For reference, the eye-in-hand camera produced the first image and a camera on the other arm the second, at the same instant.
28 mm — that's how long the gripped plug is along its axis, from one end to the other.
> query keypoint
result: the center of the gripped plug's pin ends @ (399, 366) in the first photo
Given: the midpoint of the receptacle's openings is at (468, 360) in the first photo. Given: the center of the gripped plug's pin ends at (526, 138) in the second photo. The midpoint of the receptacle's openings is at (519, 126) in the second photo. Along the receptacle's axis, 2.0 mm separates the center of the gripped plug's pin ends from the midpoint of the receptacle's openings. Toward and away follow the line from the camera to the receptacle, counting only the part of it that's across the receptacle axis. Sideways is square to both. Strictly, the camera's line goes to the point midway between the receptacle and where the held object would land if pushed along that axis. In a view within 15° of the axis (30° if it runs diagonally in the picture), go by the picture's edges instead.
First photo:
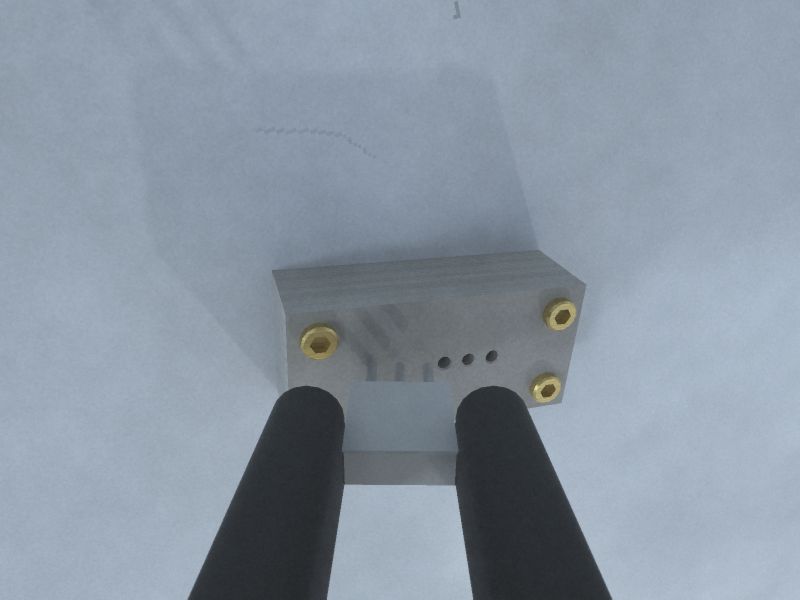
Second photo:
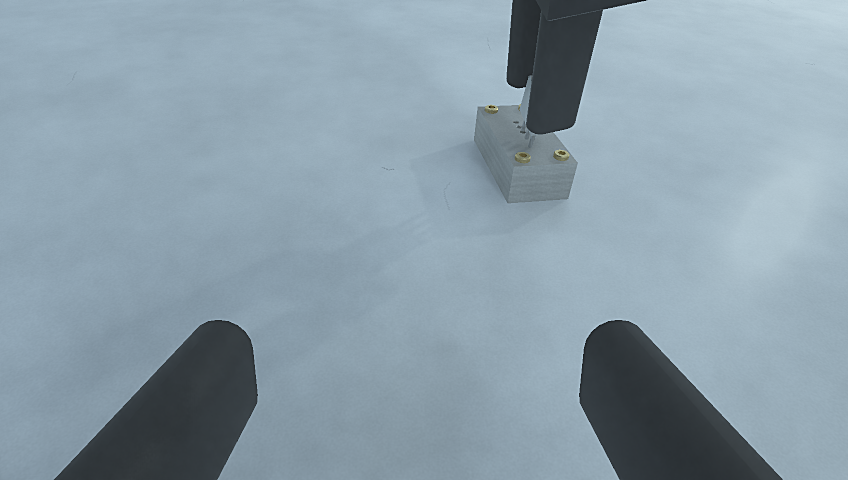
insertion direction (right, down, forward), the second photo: [-0.04, 0.77, 0.64]
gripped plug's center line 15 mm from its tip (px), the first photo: (399, 414)
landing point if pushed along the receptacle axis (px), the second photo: (525, 142)
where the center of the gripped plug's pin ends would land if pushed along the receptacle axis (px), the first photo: (396, 361)

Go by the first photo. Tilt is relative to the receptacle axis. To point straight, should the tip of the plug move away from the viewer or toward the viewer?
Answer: toward
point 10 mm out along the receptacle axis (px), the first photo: (491, 389)
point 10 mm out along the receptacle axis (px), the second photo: (522, 106)
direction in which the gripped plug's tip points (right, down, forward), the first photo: [0.00, -0.41, 0.91]

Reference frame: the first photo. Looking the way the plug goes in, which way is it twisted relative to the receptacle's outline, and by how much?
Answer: Counterclockwise, 2°

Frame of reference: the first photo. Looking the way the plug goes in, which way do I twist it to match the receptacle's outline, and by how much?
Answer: Clockwise, 2°

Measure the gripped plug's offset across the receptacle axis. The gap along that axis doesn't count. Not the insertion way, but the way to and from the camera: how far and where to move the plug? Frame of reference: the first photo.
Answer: 10 mm farther from the camera

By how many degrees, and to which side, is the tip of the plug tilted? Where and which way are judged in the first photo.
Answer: 14° to the right

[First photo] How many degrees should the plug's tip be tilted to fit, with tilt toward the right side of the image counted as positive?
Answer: -14°
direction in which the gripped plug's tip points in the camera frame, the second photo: [-0.05, 0.54, 0.84]
